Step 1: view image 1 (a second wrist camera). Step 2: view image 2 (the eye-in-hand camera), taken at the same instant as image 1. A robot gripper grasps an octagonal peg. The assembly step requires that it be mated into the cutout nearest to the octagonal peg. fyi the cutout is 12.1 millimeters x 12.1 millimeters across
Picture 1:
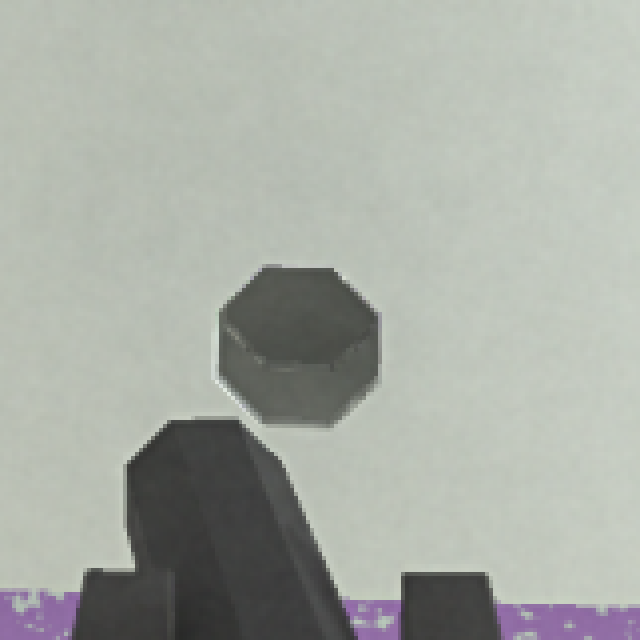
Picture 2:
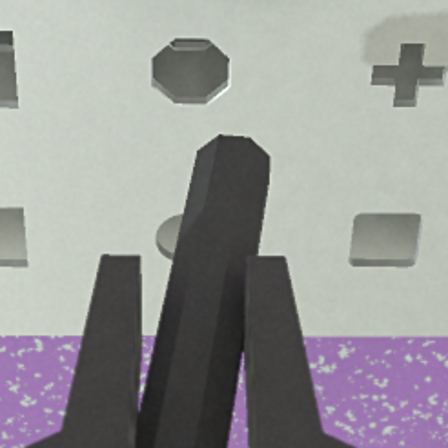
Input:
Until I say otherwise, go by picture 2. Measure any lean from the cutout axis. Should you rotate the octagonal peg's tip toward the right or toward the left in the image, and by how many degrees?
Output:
Toward the left, 8°
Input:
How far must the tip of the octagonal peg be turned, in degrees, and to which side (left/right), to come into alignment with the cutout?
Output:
8 degrees, left
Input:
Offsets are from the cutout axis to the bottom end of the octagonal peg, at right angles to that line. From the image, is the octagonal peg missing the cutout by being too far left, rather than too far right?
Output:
No
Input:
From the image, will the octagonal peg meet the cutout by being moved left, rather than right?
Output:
Yes
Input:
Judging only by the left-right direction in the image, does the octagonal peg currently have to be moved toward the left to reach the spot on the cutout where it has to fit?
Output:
Yes
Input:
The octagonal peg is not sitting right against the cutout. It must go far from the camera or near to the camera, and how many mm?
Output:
Far from the camera, by 3 mm.
